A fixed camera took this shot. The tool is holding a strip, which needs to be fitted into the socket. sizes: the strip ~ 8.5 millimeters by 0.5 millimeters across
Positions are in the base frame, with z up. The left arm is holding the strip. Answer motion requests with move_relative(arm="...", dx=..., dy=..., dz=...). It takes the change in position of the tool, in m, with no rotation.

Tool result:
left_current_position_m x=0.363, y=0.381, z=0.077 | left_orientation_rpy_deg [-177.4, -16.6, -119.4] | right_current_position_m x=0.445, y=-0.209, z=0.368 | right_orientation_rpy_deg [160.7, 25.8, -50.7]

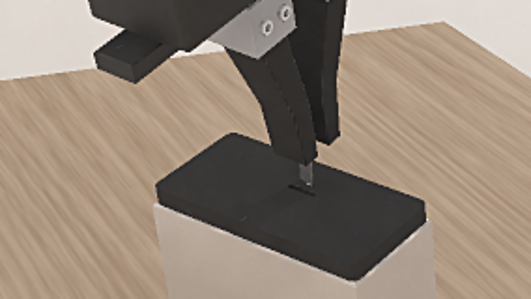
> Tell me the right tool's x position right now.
0.445 m
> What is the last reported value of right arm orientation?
[160.7, 25.8, -50.7]
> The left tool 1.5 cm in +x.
move_relative(arm="left", dx=0.015, dy=0.000, dz=0.000)
